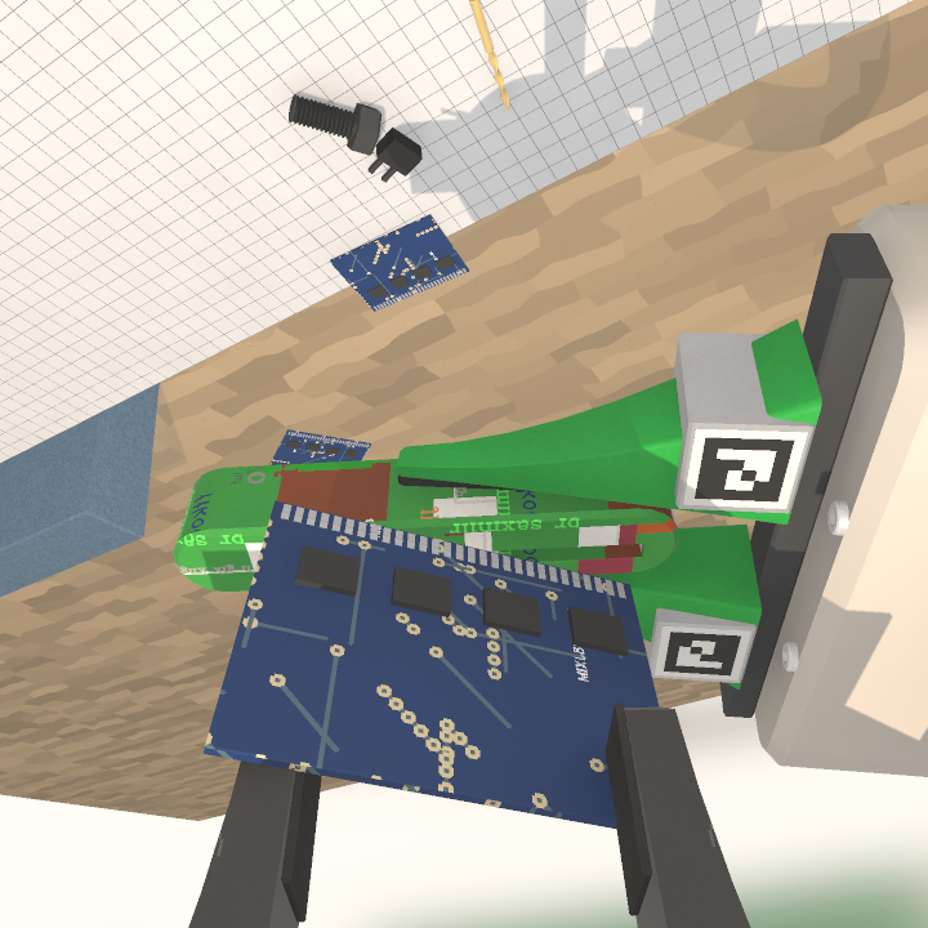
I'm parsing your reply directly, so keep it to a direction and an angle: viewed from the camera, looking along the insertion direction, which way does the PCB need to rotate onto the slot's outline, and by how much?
counterclockwise 21°

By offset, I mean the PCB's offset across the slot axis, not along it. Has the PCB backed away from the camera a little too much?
No

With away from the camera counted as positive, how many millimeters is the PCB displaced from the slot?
-6 mm

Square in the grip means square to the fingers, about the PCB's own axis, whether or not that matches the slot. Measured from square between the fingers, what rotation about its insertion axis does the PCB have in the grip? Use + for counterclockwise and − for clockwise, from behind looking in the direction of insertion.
-18°

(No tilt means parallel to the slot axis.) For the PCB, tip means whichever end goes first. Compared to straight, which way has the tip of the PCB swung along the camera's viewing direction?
Away from the camera
